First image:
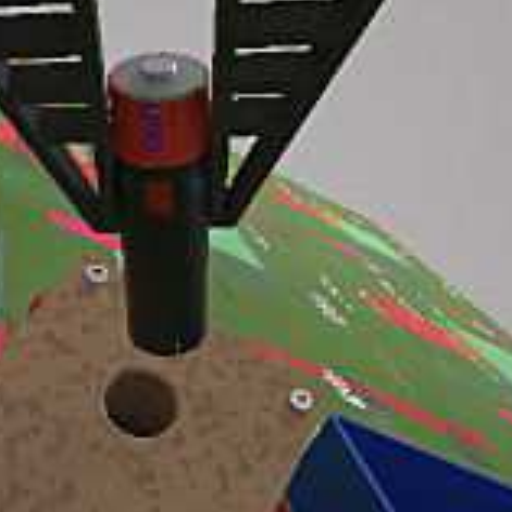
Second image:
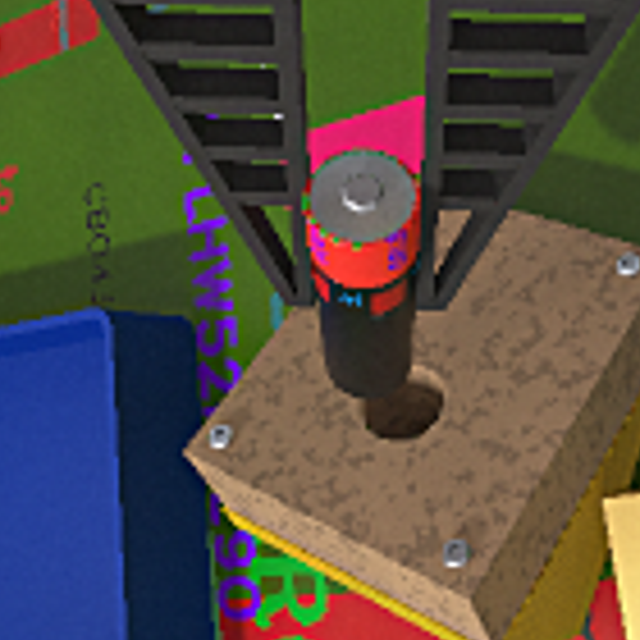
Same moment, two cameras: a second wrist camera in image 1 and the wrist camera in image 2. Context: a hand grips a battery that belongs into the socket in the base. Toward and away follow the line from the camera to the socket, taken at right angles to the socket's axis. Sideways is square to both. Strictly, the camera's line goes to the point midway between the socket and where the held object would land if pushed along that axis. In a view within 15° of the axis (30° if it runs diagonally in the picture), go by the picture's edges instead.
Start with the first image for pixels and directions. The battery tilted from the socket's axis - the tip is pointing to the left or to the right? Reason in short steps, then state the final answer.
Tip at (167, 329)
50 mm back along its center line: (158, 73)
If it were straight, that would be at (260, 125)
The difference has a component of 117.6 px to the left
At about 7.47 px/mm, that's 117.6 / 7.47 = 15.7 mm
Its back end leans asin(15.7 / 50) = 18° that way, so its tip points to the right
Answer: Right

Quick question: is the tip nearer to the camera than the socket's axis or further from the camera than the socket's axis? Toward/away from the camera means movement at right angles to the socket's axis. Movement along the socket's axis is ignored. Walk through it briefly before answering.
The first image: tip at (167, 329), socket at (141, 402)
The second image: tip at (368, 359), socket at (402, 402)
Let g be the gap along the axis, d the offset away from the first image's camera, and s the offset to the right in the first image
s ≈ -1.4 mm
In the first image it looks 14.0 mm out along the axis: 0.5 g + 0.87 d + 0.01 s = 14.0
In the second image it looks 8.6 mm out along the axis: 0.59 g - 0.58 d + 0.56 s = 8.6
Solving: g = 20.3 mm, d = 4.5 mm
Answer: Further

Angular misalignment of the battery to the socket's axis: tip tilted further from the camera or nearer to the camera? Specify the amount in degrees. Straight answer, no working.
6° nearer
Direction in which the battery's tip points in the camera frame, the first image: [0.05, 0.72, 0.69]
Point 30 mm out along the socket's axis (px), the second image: (356, 300)
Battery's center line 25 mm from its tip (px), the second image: (366, 289)
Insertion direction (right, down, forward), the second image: [0.26, 0.63, 0.73]
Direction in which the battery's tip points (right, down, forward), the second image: [0.01, 0.47, 0.88]
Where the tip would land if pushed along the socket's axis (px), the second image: (399, 425)
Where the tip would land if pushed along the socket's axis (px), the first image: (143, 382)

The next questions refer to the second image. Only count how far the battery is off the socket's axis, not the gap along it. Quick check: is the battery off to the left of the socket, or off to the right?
It's off to the left.
